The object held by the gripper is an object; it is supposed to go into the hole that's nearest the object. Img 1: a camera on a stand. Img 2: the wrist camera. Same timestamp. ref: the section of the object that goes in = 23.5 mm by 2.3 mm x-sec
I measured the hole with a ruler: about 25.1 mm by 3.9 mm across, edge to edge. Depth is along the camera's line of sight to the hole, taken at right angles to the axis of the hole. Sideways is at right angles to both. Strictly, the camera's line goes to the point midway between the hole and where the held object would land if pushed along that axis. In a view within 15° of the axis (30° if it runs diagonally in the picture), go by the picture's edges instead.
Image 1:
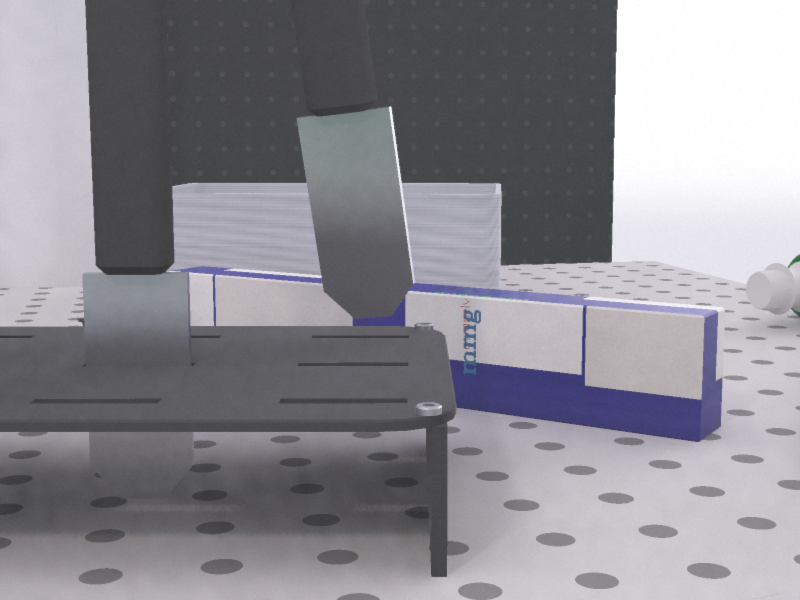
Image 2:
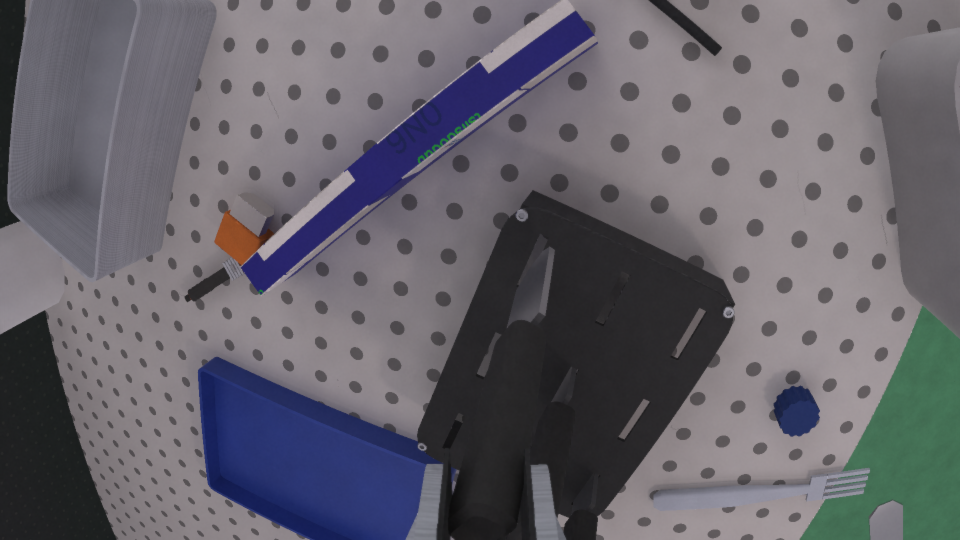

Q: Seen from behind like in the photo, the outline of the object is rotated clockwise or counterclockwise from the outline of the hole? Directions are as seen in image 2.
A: clockwise
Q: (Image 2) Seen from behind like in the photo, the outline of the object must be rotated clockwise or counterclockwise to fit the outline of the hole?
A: counterclockwise
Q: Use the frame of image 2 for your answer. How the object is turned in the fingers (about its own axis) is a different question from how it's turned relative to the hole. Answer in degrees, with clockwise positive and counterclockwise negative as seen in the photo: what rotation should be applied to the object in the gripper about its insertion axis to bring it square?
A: -31°
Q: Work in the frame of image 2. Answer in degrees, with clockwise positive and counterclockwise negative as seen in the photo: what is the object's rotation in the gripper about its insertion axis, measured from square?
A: +31°
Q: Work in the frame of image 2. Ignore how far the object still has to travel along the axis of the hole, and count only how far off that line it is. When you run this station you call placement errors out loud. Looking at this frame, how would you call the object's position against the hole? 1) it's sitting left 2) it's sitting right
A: 2
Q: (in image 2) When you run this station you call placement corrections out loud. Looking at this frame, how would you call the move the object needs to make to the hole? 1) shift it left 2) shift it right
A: 1
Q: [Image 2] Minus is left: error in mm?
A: 1 mm
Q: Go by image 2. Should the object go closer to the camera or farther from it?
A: Farther
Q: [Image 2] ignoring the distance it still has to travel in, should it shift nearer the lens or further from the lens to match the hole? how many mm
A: further from the lens, 4 mm
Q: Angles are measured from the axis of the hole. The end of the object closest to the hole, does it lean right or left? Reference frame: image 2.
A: It leans left.
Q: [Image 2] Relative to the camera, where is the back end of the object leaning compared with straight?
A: Away from the camera
